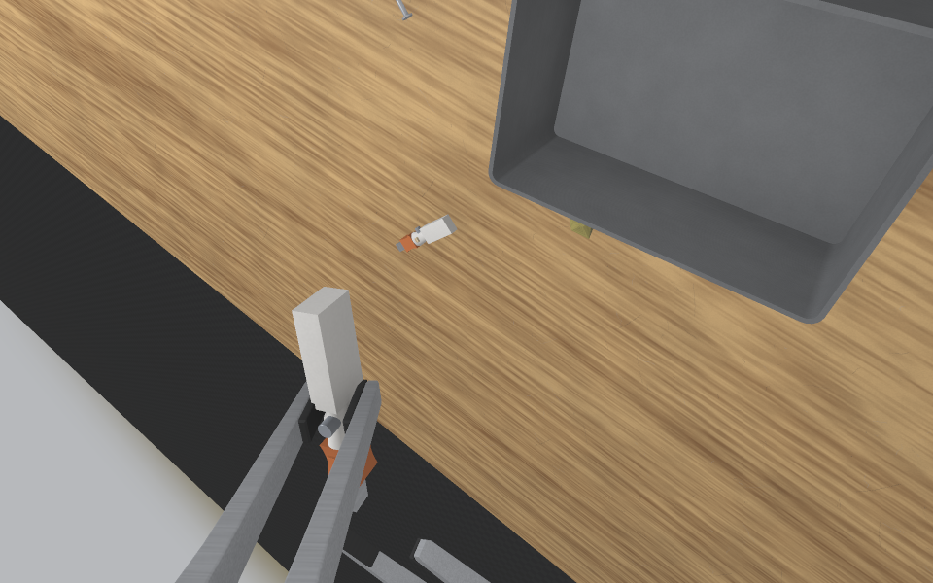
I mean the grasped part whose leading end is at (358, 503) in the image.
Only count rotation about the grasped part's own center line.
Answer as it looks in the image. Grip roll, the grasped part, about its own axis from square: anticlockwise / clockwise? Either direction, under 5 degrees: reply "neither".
Clockwise
